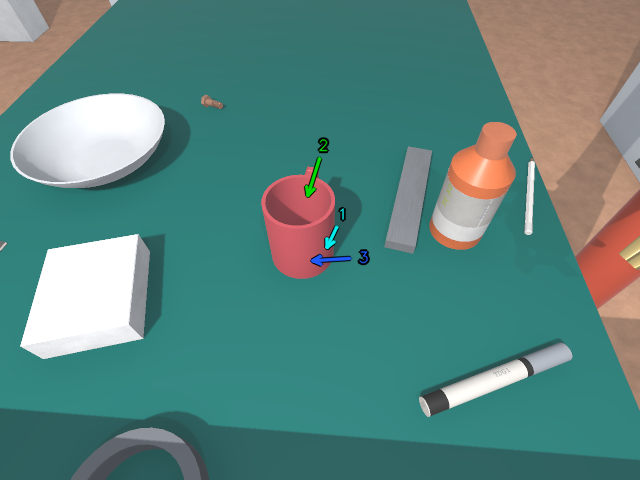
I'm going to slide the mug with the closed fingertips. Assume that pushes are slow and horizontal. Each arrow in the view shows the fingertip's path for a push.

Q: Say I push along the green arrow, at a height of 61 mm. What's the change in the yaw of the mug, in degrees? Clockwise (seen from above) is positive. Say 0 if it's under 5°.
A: 0
